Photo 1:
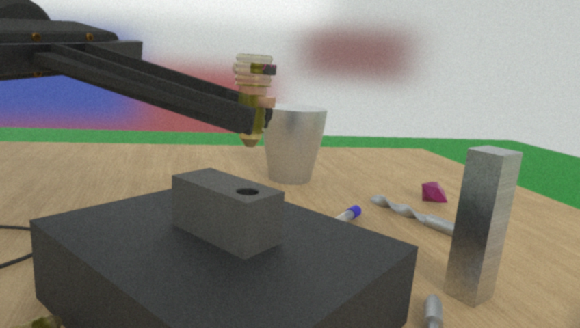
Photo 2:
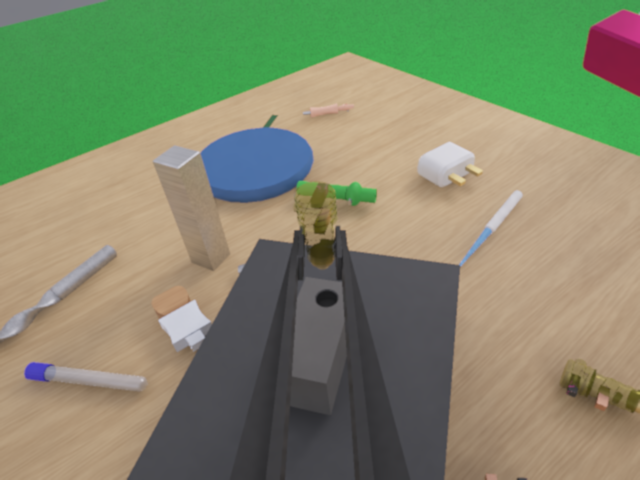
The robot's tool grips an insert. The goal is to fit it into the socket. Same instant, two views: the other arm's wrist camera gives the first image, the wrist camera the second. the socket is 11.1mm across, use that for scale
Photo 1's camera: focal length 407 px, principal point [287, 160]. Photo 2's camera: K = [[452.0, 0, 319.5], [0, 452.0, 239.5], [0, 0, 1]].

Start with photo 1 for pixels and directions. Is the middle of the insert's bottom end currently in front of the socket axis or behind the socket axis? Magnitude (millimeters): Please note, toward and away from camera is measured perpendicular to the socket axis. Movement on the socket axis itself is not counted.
Behind, 0.1 mm
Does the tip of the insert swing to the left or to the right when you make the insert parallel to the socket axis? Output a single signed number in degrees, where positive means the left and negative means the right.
-0.1
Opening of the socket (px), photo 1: [247, 191]
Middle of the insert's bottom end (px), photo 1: [249, 146]
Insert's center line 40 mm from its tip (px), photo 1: [254, 61]
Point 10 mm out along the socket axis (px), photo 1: [248, 172]
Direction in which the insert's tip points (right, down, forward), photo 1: [-0.07, 0.97, 0.23]
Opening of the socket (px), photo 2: [326, 298]
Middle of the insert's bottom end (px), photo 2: [322, 266]
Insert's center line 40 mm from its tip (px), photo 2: [315, 198]
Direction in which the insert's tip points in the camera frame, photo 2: [0.09, 0.74, 0.67]
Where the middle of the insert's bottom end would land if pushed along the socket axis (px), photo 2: [326, 298]
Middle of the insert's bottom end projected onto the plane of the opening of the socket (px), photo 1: [247, 191]
